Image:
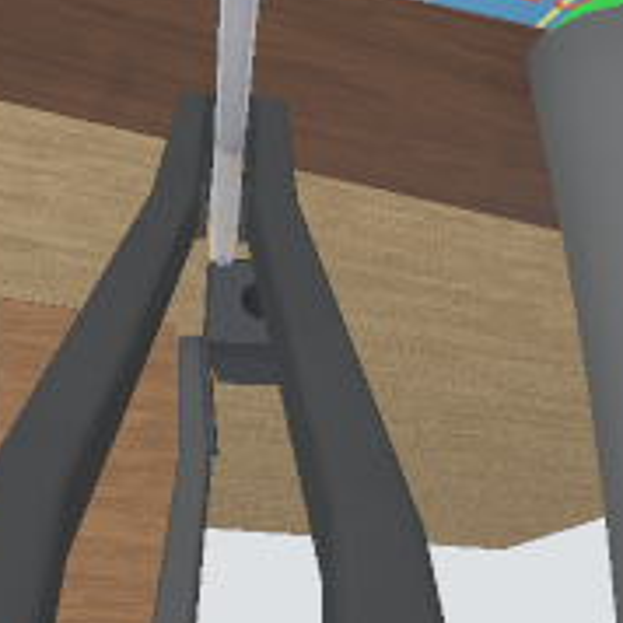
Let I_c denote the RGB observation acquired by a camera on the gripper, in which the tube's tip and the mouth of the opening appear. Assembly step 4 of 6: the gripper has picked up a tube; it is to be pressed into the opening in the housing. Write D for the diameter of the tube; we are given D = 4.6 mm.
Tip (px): [221, 253]
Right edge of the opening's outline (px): [278, 297]
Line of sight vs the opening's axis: 19°
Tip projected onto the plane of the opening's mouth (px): [228, 292]
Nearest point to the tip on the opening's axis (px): [255, 261]
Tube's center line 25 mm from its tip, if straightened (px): [212, 201]
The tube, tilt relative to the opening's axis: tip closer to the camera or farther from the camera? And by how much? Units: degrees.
1° farther
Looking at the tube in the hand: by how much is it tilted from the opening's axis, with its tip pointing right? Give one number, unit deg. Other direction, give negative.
-5
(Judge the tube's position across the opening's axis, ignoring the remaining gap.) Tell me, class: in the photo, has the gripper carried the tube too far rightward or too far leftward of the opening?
It has carried it too far leftward.
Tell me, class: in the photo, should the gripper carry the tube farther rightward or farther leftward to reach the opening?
It should carry it farther rightward.
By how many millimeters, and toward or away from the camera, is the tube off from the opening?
2 mm away from the camera.
